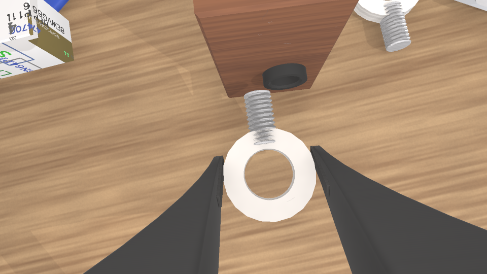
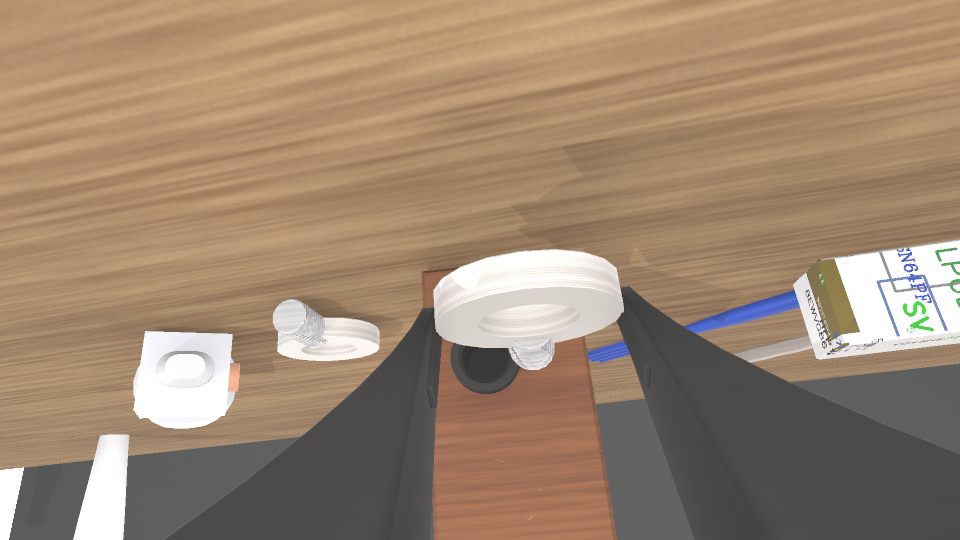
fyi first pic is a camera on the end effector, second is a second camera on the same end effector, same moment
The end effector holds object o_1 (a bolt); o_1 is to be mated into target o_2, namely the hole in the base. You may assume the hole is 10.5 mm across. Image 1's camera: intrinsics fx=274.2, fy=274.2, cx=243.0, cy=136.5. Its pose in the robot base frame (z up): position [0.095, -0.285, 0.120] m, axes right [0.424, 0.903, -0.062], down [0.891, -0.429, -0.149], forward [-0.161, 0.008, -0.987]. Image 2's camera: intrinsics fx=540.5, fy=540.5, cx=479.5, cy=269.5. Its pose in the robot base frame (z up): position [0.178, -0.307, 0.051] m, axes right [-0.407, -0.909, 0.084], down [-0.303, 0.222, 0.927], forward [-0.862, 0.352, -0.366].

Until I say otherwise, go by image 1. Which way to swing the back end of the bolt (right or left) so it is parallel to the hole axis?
left

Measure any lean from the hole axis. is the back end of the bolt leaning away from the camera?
yes

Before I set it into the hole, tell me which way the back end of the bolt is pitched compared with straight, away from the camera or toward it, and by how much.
Away from the camera by 2°

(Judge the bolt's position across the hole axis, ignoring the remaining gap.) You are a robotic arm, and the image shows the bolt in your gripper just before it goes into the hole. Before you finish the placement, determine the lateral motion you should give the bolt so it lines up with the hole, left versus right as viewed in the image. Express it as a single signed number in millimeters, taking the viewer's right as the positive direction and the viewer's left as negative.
+10 mm

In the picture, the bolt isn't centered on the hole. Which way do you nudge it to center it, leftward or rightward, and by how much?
Rightward, 10 mm

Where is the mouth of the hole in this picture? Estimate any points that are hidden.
x=285, y=82

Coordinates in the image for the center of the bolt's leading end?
x=256, y=93

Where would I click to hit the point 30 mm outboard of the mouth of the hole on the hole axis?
x=296, y=166

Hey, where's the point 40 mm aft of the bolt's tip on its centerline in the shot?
x=273, y=206

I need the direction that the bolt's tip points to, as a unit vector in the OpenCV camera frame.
[-0.14, -0.98, 0.12]

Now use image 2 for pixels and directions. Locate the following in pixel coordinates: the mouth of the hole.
x=485, y=355

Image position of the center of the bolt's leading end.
x=532, y=348

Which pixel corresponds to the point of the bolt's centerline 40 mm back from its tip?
x=523, y=280

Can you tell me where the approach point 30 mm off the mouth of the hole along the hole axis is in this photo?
x=472, y=318

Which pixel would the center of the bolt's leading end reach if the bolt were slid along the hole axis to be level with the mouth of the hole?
x=532, y=351

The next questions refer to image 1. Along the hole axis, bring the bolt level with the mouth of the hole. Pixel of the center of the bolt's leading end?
x=256, y=86
